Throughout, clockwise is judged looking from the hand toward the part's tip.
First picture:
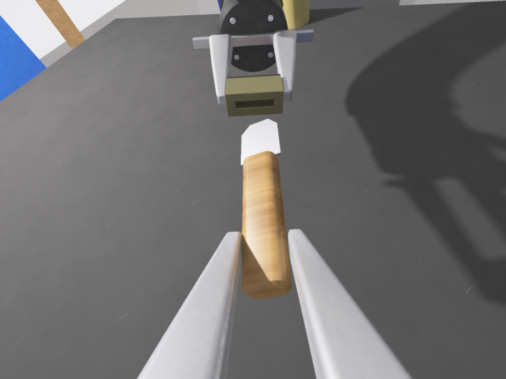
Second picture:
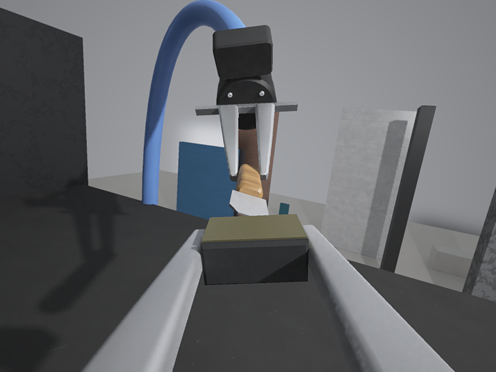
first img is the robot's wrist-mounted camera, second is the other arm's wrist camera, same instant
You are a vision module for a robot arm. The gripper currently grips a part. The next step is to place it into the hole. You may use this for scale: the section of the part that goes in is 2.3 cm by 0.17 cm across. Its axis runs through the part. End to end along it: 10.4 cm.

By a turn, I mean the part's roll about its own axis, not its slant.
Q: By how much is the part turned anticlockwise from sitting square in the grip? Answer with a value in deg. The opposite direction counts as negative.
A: 20
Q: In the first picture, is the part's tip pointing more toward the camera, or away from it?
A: away
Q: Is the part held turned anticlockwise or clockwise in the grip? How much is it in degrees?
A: 20° anticlockwise
